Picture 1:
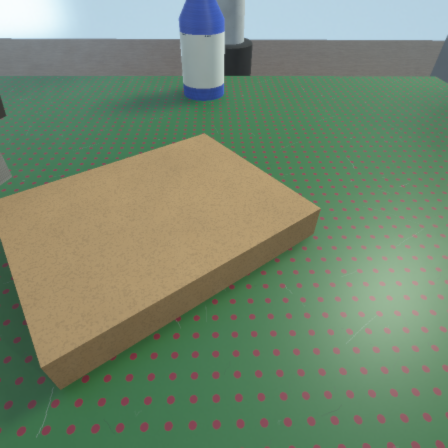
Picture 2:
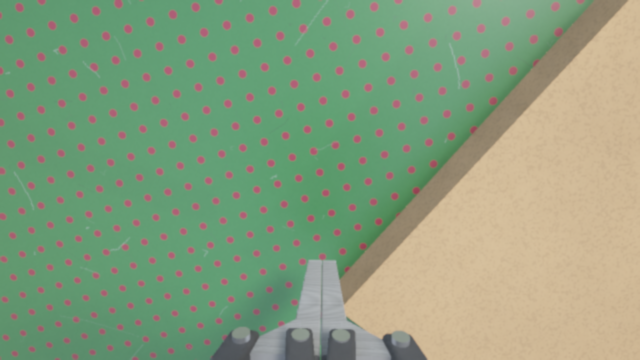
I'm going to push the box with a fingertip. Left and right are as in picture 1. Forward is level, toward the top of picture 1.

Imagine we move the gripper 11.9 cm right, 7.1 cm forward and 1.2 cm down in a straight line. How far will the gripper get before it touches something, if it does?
About 8.5 cm
